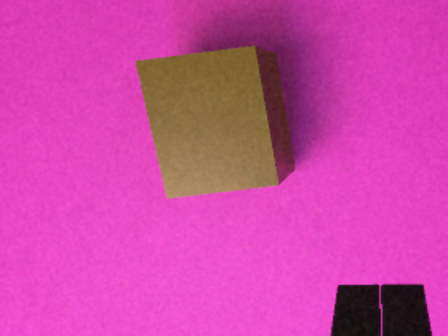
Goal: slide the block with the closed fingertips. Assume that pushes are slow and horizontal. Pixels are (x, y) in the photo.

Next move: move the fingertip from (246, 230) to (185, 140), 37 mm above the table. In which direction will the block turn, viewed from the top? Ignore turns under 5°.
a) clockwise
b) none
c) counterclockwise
a
